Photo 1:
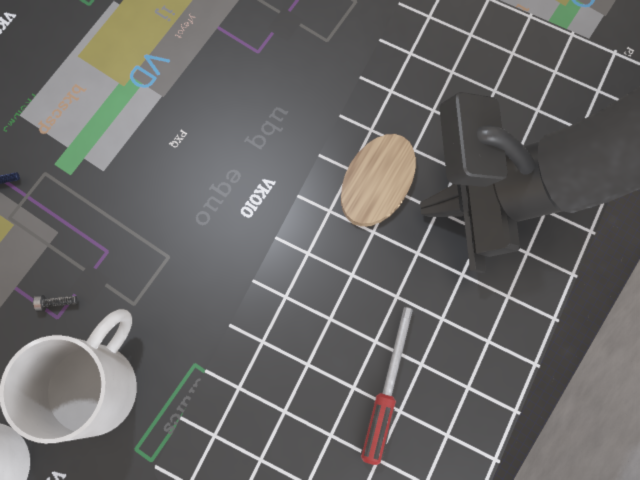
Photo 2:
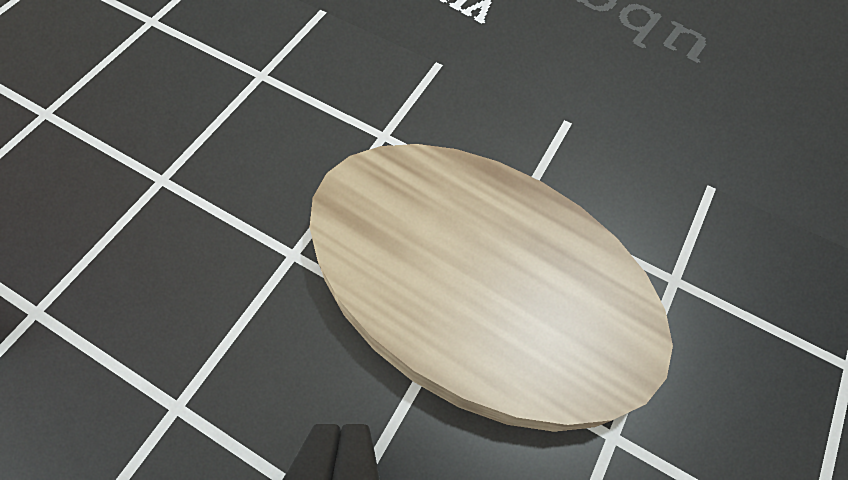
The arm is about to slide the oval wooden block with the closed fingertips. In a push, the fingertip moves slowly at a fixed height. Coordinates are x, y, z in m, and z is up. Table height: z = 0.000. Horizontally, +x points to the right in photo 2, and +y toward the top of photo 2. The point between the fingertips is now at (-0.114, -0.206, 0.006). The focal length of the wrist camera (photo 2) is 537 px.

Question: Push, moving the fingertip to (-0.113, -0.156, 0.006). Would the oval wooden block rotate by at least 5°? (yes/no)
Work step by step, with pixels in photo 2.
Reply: The push goes from (342, 451) to (358, 246).
In photo 2, it goes mostly up.
The center of mass is at (479, 276).
The push's line passes left of the center of mass.
Pushing up, left of the center of mass, turns it clockwise.
Answer: yes
